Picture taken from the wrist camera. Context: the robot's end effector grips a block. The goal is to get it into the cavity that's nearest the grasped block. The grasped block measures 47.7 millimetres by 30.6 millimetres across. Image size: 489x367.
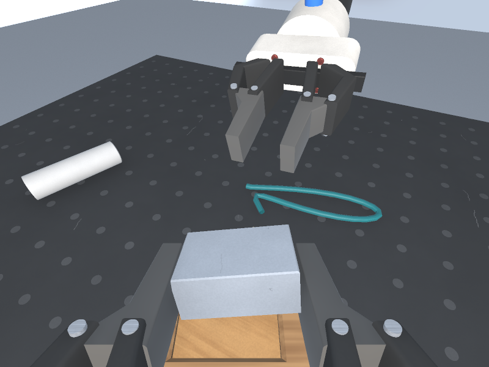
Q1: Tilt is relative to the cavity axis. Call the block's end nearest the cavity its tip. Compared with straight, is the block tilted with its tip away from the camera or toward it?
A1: It's tilted with its tip toward the camera.
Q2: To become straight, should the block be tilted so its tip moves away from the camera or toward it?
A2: It should be tilted so its tip moves away from the camera.
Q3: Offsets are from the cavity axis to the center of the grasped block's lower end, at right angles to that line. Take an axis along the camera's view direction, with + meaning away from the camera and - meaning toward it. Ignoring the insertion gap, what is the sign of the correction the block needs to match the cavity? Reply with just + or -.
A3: -
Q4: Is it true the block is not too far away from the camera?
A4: No
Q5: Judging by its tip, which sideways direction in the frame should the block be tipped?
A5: Left
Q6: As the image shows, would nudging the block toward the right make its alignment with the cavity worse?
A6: Yes
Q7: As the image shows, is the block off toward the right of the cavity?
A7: Yes
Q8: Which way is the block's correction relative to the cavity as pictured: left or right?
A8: Left
